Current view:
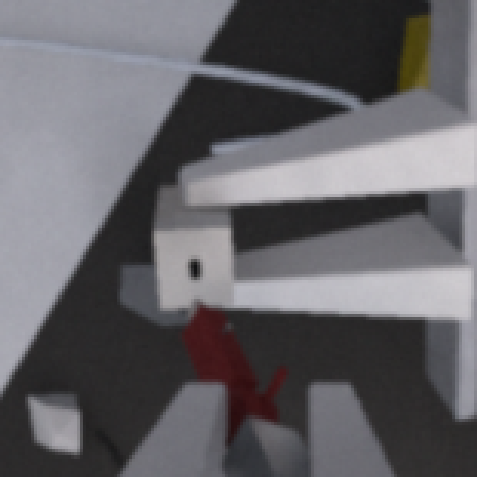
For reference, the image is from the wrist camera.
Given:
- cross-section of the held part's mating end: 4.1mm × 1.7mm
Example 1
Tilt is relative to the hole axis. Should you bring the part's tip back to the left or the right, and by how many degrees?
The right, 12°
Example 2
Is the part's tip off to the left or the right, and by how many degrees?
The left, 12°
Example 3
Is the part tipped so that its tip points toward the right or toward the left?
Its tip points toward the left.
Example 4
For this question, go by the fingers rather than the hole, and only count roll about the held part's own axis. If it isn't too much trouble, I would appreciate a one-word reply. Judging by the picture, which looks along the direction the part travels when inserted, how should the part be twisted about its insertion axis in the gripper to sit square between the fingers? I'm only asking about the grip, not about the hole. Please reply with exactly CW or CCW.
CCW
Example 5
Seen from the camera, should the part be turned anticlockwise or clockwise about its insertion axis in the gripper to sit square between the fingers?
Anticlockwise
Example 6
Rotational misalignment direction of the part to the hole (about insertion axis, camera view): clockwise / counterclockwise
clockwise
